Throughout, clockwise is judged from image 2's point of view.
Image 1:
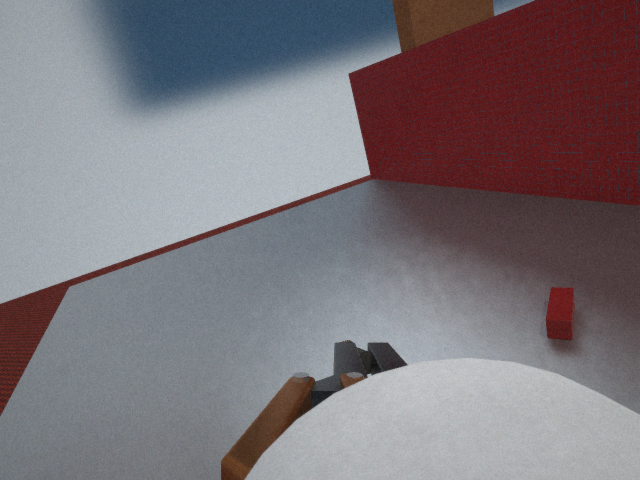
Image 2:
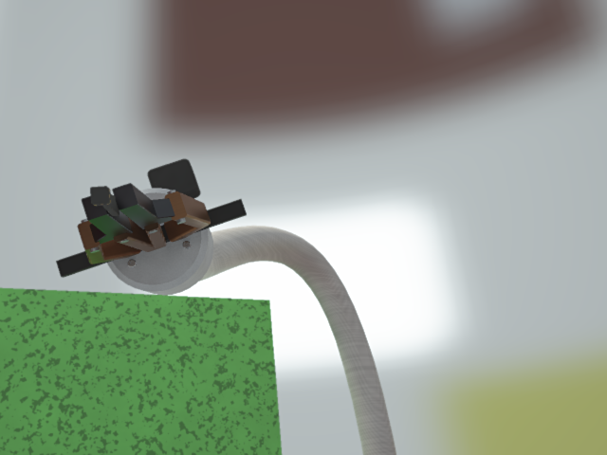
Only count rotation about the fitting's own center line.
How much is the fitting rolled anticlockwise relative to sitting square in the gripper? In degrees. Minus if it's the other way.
-13.9
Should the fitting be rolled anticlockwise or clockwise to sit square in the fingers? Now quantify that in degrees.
Anticlockwise, 13.9°
